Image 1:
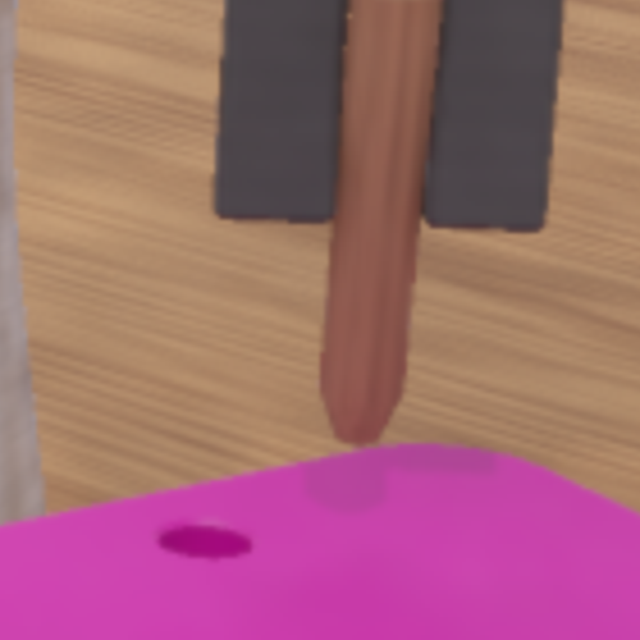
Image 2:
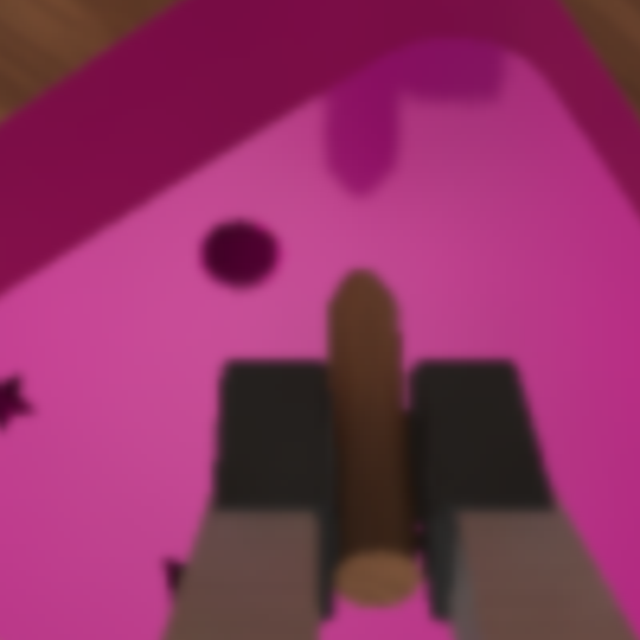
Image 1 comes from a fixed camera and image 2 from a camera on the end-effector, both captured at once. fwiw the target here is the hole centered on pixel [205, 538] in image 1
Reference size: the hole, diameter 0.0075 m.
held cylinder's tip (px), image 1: (357, 435)
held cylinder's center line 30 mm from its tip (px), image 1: (390, 61)
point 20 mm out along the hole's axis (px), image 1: (221, 294)
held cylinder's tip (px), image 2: (361, 283)
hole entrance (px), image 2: (240, 255)
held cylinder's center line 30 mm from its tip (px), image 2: (374, 525)
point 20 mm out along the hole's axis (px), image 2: (235, 385)
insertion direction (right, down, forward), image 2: [0.00, -0.61, 0.79]
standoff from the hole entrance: 8.2 mm
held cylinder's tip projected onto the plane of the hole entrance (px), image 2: (357, 233)
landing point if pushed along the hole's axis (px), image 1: (348, 533)
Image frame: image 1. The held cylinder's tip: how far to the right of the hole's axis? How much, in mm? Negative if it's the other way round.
11.1
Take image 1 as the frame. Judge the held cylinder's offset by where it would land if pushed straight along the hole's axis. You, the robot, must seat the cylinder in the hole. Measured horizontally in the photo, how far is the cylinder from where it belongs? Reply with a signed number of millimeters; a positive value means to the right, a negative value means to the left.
+11.1 mm
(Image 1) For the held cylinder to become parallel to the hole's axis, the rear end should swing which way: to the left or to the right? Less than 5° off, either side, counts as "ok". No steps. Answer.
ok
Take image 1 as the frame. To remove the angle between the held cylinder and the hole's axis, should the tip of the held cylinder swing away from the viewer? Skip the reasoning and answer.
no
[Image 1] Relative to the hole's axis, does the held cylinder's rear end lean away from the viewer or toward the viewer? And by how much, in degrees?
toward, 3.8°
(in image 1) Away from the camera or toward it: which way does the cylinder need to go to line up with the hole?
toward
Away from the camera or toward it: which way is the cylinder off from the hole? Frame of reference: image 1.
away
